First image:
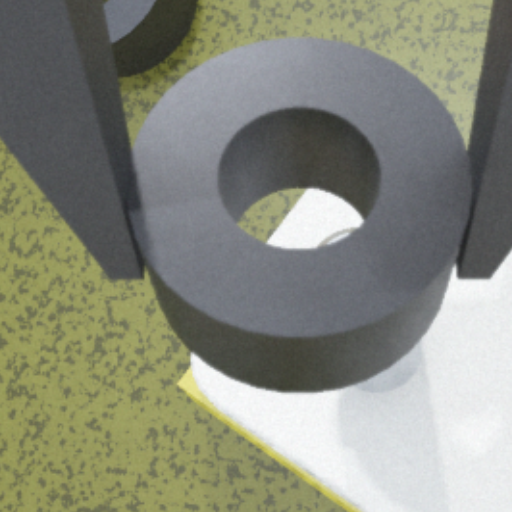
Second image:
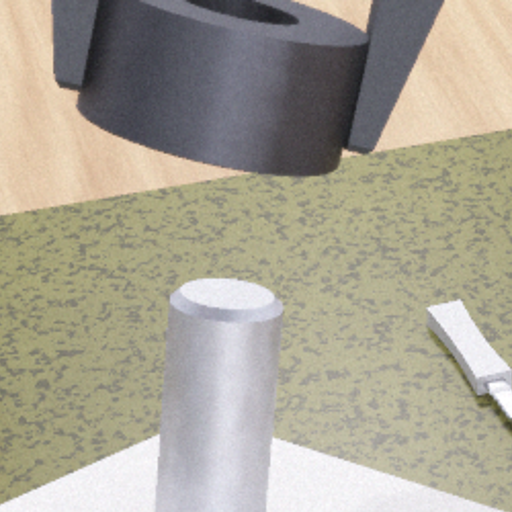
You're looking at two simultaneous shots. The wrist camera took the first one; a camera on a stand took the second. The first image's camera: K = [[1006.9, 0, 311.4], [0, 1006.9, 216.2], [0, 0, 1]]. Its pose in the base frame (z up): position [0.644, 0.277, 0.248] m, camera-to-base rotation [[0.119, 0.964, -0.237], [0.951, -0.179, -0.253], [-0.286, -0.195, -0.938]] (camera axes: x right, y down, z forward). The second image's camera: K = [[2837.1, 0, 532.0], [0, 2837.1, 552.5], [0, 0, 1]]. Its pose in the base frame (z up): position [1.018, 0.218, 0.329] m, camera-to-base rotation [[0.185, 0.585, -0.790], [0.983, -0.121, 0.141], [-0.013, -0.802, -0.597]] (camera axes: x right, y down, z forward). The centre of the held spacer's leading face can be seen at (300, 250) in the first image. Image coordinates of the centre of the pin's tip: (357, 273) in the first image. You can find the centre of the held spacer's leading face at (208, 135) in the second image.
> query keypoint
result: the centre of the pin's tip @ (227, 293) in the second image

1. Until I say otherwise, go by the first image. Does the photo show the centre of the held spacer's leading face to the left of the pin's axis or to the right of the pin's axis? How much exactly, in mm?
Left, 7 mm
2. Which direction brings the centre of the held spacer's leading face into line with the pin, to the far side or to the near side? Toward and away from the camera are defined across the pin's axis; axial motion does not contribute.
Far side
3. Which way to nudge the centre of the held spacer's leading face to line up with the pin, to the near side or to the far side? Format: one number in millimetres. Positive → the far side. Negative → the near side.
5
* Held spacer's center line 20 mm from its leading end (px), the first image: (299, 178)
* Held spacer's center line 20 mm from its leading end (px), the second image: (235, 12)
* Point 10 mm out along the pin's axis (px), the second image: (232, 235)
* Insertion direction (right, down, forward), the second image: [-0.12, 0.91, 0.39]
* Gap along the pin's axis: 28 mm
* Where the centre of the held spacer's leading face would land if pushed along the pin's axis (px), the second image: (195, 305)
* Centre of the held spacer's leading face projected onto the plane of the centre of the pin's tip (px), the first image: (326, 315)
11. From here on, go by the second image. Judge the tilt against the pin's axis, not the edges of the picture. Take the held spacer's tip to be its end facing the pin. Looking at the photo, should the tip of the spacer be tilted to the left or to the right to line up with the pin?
To the right.
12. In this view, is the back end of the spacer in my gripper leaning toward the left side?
No
